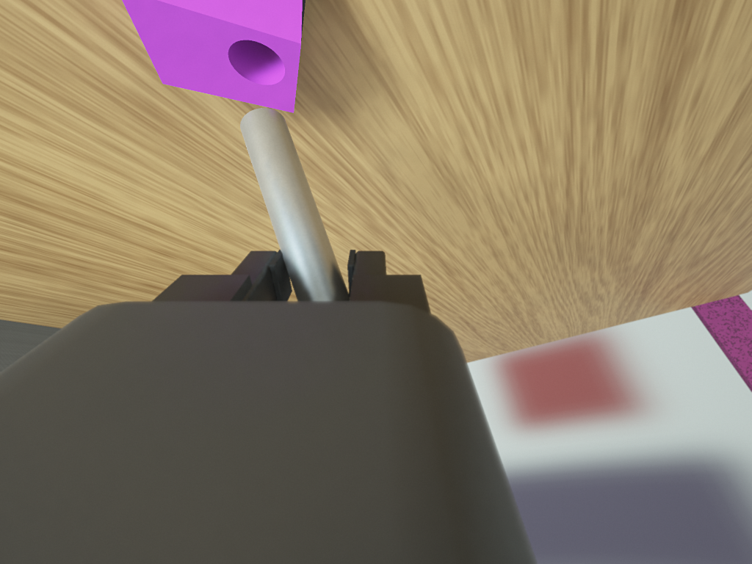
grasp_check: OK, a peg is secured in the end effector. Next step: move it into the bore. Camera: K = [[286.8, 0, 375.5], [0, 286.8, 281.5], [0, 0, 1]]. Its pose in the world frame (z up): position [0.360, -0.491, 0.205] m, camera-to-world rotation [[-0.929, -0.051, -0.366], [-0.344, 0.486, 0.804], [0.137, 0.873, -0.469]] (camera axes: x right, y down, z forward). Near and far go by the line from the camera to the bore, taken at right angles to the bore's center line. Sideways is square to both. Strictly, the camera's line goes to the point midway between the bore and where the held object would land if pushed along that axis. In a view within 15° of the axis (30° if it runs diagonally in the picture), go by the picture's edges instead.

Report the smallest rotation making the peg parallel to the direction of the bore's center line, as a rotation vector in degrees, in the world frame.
[-12, 16, -7]
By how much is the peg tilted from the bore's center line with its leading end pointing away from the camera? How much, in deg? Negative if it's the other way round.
13
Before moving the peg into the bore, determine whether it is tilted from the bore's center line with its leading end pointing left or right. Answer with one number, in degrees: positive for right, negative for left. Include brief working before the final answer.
Leading end at (262, 123)
50 mm back along its center line: (295, 216)
If it were straight, that would be at (258, 227)
The difference has a component of 34.9 px right
At about 2.37 px/mm, that's 34.9 / 2.37 = 14.7 mm
Its tail end leans asin(14.7 / 50) = 17° that way, so its leading end points left
Answer: -17
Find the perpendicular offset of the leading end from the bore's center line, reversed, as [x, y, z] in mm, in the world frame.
[3.3, -0.8, 0.4]
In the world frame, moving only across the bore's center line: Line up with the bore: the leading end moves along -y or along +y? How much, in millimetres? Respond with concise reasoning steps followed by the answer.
Move right ≈ -3.3 mm, along [-1.00, 0.02, -0.03]
Move farther from the camera ≈ -0.8 mm, along [0.03, 0.91, -0.40]
y: -3.3 × 0.02 + -0.8 × 0.91 = -0.8 mm
Answer: 0.8 mm -y
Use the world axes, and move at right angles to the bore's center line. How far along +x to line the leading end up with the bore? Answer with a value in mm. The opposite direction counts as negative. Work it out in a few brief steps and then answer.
Move right ≈ -3.3 mm, along [-1.00, 0.02, -0.03]
Move farther from the camera ≈ -0.8 mm, along [0.03, 0.91, -0.40]
x: -3.3 × -1.0 + -0.8 × 0.03 = 3.3 mm
Answer: 3.3
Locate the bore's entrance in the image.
(257, 64)
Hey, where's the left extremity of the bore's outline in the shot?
(228, 55)
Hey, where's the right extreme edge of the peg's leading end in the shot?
(281, 123)
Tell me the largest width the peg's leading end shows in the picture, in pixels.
38
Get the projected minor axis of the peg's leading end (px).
29
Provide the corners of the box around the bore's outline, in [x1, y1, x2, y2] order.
[228, 40, 284, 84]
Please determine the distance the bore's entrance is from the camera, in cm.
17.9 cm
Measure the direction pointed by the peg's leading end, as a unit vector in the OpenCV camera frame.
[-0.35, -0.92, 0.17]
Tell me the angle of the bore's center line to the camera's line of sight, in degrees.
50
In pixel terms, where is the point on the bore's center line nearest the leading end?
(255, 120)
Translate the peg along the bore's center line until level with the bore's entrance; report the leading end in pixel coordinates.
(265, 68)
